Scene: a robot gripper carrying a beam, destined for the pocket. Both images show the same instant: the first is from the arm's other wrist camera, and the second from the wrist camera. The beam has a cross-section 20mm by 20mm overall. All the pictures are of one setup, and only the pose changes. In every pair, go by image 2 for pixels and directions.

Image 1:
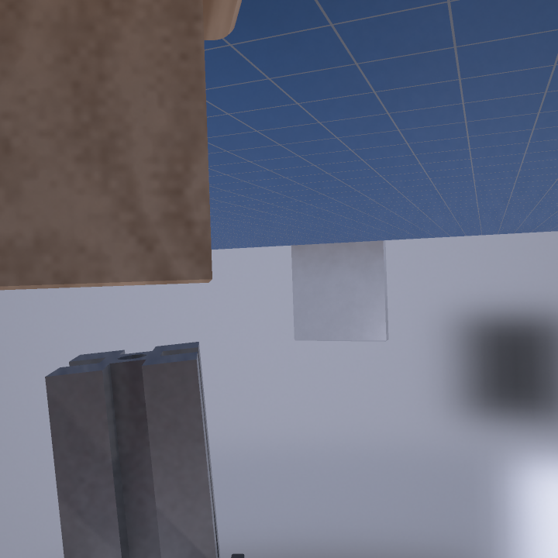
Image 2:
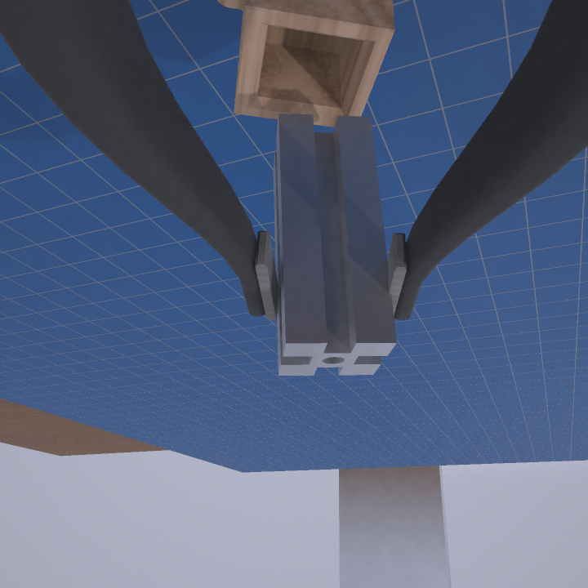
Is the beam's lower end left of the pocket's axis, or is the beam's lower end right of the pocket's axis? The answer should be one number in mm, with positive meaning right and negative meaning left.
+3
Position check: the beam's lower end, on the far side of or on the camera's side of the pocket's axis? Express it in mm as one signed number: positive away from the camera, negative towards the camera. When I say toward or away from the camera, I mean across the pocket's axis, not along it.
+10
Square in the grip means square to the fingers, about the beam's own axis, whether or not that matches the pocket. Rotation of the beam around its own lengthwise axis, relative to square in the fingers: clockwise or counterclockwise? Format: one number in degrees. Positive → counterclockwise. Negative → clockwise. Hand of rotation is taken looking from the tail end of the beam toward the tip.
-8
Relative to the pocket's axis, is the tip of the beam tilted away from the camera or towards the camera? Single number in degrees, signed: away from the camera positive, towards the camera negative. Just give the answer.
-1
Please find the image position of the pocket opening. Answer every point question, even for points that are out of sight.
(307, 76)
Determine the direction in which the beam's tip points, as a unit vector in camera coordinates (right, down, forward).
[-0.04, -0.91, 0.41]
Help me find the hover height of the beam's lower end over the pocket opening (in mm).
11 mm

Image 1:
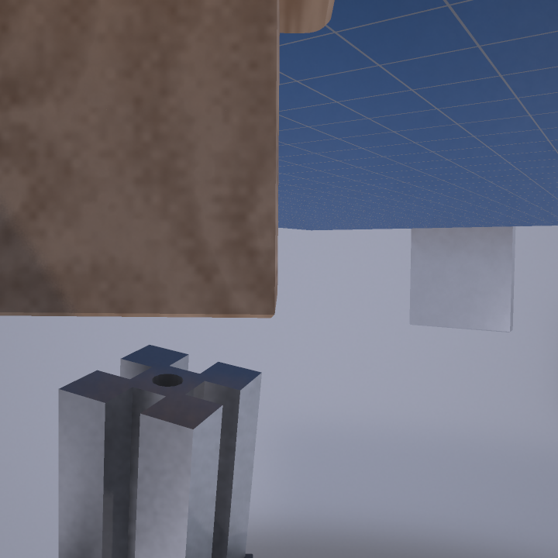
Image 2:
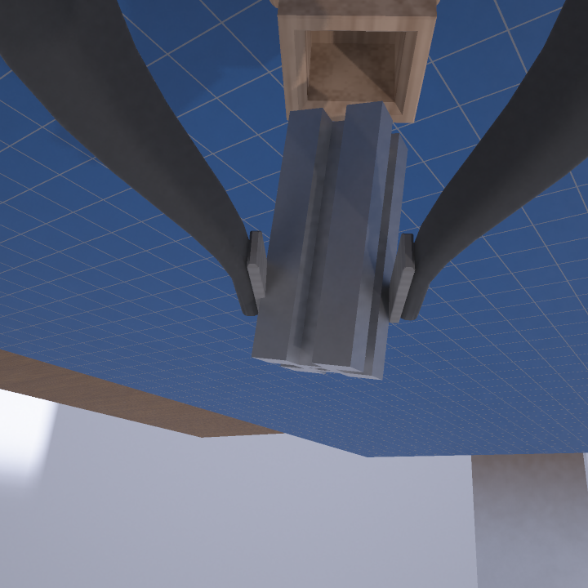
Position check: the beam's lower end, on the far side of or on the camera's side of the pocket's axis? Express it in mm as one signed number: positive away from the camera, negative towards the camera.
+4
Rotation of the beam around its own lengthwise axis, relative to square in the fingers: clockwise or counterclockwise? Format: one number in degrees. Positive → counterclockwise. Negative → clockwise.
+22
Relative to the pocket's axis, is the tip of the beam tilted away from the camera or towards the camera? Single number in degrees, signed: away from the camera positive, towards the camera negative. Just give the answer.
-10
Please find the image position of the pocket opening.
(352, 76)
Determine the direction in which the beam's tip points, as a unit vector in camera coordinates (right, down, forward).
[0.14, -0.97, 0.20]
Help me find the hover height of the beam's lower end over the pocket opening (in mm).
11 mm

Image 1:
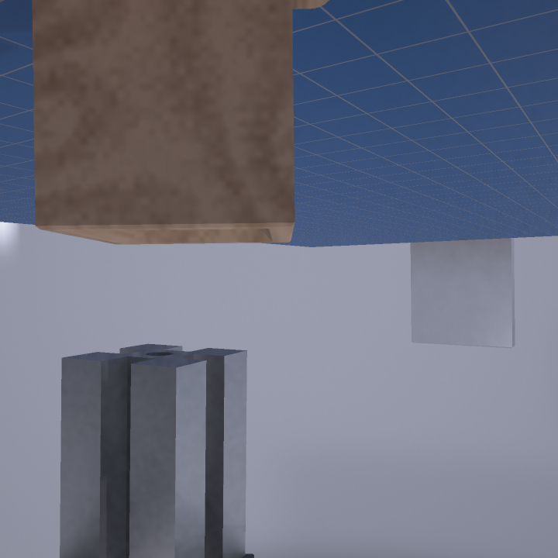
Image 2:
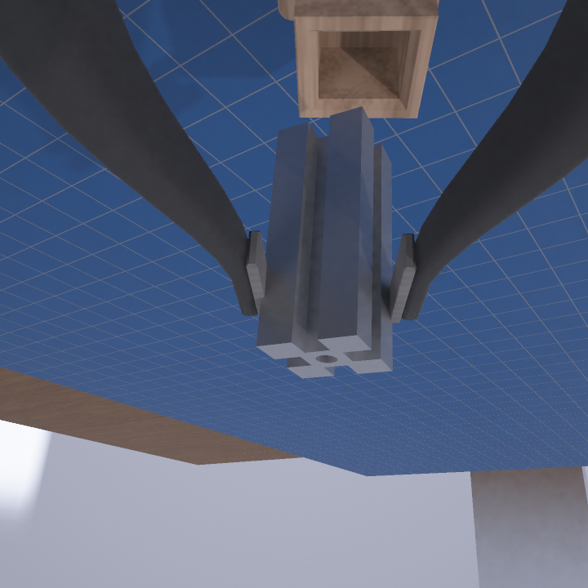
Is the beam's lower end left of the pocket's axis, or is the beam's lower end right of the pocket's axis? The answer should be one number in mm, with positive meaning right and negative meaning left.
-6
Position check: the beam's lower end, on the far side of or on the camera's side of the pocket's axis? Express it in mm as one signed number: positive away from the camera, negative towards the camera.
+5
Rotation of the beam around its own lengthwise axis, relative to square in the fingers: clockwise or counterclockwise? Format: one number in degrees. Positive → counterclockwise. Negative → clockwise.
+24
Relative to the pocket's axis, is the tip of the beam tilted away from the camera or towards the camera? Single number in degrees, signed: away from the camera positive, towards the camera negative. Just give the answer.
0
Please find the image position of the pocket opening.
(361, 73)
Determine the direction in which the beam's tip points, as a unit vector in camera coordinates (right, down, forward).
[0.07, -0.90, 0.43]
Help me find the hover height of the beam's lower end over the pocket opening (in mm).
18 mm

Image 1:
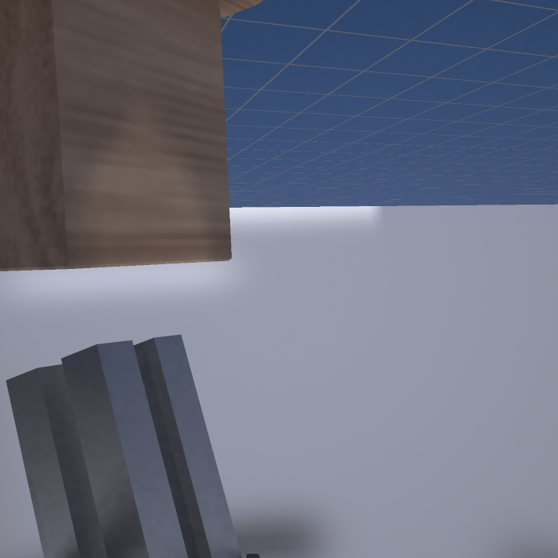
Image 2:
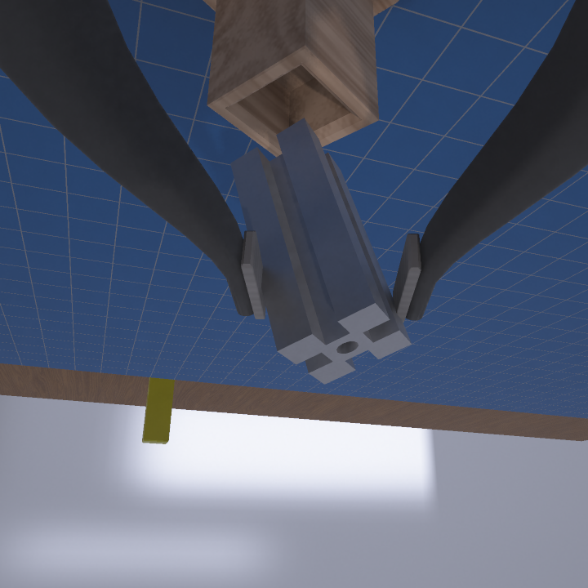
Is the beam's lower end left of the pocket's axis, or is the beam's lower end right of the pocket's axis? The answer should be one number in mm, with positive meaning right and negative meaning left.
-1
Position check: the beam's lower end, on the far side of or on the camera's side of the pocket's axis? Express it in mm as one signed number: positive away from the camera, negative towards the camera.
+1
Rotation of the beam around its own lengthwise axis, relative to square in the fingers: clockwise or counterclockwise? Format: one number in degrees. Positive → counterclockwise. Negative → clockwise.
+27
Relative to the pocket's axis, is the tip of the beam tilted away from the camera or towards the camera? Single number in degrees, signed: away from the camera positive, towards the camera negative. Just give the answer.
+13
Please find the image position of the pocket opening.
(294, 114)
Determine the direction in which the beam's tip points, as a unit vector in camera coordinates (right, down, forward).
[-0.23, -0.79, 0.57]
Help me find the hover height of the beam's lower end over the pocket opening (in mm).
15 mm

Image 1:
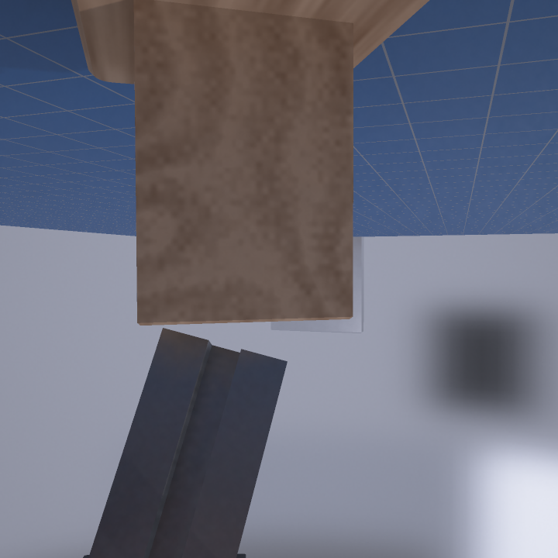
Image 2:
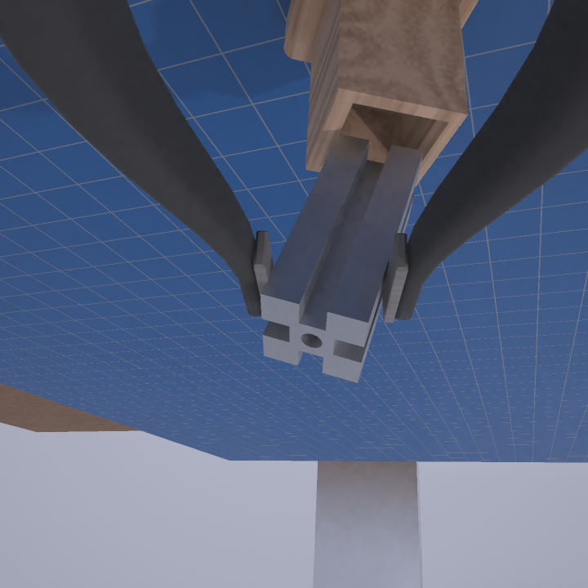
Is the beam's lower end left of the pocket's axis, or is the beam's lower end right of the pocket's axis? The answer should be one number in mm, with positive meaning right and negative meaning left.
-1
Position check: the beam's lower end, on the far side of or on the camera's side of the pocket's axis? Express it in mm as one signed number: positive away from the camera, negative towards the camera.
+3
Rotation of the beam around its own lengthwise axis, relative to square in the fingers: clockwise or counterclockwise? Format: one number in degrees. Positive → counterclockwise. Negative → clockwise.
-2
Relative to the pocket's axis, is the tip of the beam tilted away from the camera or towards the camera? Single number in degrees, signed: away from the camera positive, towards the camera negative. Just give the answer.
+18
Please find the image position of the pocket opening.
(380, 145)
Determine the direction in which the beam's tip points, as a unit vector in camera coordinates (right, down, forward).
[0.32, -0.73, 0.61]
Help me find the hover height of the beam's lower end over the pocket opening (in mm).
7 mm

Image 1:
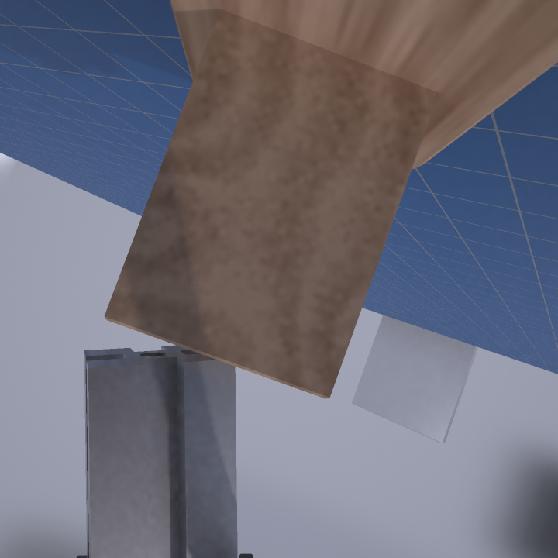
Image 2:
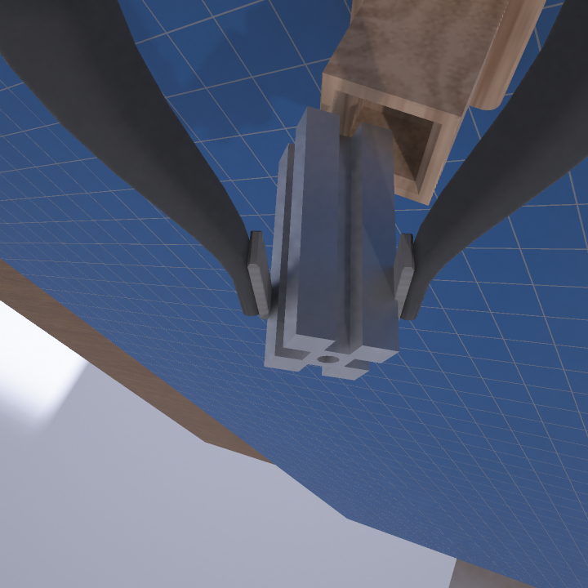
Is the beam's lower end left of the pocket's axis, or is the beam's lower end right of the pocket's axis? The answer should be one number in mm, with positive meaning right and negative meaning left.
-9
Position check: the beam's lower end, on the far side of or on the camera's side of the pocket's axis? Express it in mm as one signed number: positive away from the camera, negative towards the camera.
+2
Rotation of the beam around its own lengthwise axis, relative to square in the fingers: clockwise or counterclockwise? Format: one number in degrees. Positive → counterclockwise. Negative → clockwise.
-21
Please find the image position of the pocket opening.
(379, 145)
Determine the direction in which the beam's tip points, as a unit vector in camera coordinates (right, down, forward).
[0.05, -0.90, 0.42]
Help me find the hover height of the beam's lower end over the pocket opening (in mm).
4 mm
